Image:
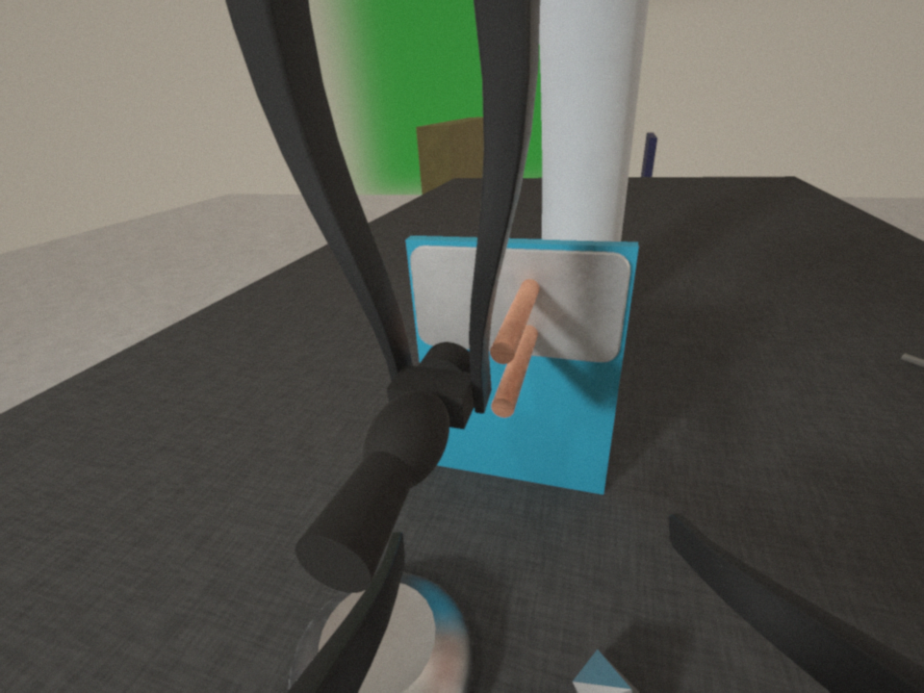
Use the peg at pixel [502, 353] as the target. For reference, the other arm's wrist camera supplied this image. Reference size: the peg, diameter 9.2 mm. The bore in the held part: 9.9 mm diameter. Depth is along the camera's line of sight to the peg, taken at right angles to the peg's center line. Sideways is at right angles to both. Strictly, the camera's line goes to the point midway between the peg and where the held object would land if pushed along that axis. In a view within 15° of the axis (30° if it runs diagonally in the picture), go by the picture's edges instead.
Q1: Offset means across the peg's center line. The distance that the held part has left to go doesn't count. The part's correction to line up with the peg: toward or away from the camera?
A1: Away

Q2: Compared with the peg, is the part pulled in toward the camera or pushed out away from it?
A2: Pulled in

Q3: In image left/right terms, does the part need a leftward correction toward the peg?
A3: No

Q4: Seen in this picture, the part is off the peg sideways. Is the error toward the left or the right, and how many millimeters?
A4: Toward the left, 13.7 mm
